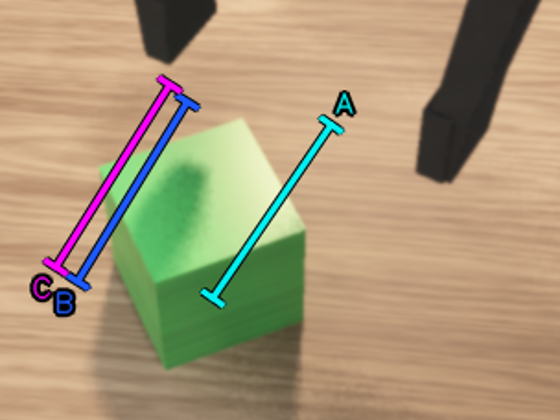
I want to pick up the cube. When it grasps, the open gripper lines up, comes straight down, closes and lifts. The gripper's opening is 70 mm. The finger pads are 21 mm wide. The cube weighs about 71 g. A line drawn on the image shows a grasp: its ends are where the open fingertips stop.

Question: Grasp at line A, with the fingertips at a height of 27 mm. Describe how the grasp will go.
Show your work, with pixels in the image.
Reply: Open fingertips: [212, 298] and [331, 124]
Way in: a finger hits the cube at [174, 250].
Answer: A finger hits the cube on the way in.
